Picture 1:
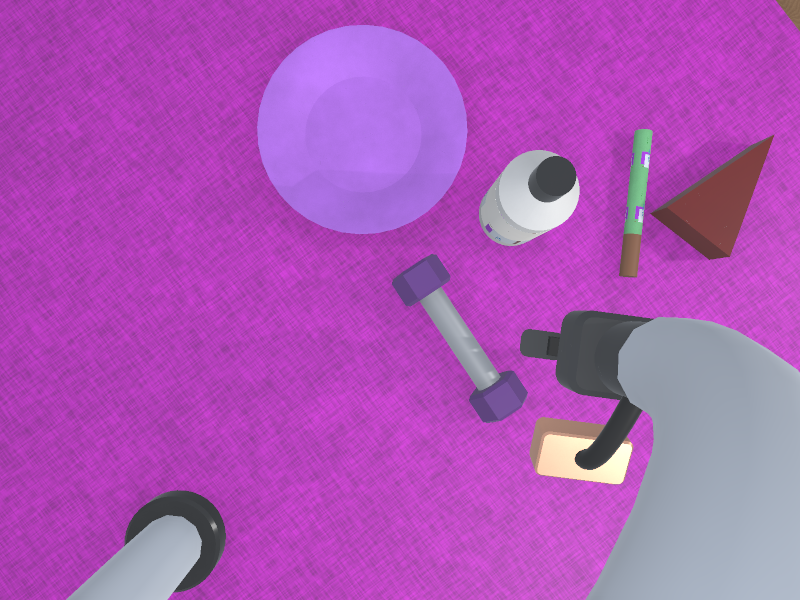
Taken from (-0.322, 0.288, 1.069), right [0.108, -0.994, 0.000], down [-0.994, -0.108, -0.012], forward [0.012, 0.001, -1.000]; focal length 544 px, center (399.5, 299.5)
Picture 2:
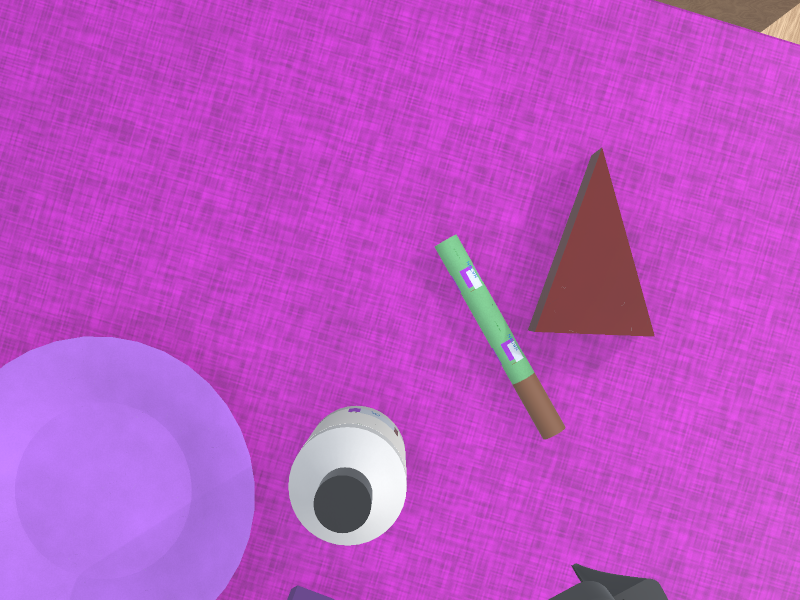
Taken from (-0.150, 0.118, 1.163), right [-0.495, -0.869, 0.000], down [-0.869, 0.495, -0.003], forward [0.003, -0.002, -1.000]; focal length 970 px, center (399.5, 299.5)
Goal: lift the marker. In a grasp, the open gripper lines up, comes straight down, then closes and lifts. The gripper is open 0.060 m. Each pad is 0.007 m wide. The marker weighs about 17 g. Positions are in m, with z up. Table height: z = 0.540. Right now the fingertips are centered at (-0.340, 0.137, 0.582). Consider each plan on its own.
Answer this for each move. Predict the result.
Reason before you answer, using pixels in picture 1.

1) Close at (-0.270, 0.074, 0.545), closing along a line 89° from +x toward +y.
Open fingertips: (595, 272) and (657, 280)
Their height above the table: 0.005 m
Way in: clear.
The fingers overlap it by 0.011 m from their tips.
Width at the pads: 0.015 m
Once gripped, the pads press on it head-on.
Weight: about 17 g
Center of mass: (635, 204), 0.069 m horizontally from the middle of where it's gripped
The pads can hold that.
Answer: It's held firmly, and lifts cleanly.

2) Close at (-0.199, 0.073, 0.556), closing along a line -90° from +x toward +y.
Open fingertips: (608, 198) and (671, 205)
Their height above the table: 0.016 m
Way in: a finger hits the triangular block at (681, 198).
Answer: A finger hits the triangular block on the way in.

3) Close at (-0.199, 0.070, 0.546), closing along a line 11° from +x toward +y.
Open fingertips: (635, 172) and (641, 234)
Their height above the table: 0.006 m
Way in: a finger hits the marker at (642, 169).
Answer: A finger hits the marker on the way in.

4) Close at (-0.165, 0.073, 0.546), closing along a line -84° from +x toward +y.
Open fingertips: (607, 169) and (670, 169)
Their height above the table: 0.006 m
Way in: clear.
The fingers overlap it by 0.010 m from their tips.
Width at the pads: 0.016 m
Once gripped, the pads press on it about 5° from head-on.
Weight: about 17 g
Center of mass: (635, 204), 0.035 m horizontally from the middle of where it's gripped
The pads can hold that.
Answer: It's held firmly, and lifts cleanly.

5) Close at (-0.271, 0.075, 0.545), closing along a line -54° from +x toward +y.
Open fingertips: (598, 293) and (652, 262)
Their height above the table: 0.005 m
Way in: clear.
The fingers overlap it by 0.011 m from their tips.
They meet a corner or a slope.
That's too steep for friction to hold.
Answer: It slips out as the fingers close.
